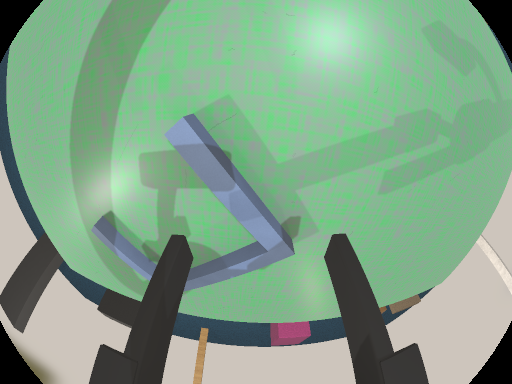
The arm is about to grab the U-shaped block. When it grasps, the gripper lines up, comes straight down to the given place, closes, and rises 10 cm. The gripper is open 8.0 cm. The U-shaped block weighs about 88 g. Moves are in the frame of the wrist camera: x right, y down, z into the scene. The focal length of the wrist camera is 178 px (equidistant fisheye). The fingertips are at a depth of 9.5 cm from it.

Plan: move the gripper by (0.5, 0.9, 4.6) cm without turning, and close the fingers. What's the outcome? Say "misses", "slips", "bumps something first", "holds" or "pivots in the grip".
holds

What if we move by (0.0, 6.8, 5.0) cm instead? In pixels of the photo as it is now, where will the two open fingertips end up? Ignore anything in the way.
(215, 297) and (299, 297)

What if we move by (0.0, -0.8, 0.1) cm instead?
(189, 234) and (327, 233)

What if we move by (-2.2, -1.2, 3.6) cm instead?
(179, 218) and (282, 219)

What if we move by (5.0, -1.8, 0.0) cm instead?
(276, 218) and (392, 212)

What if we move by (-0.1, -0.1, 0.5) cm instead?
(191, 244) and (323, 243)

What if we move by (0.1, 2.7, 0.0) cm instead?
(194, 287) and (323, 286)

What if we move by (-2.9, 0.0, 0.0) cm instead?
(149, 243) and (278, 249)

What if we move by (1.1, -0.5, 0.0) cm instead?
(208, 240) and (345, 237)
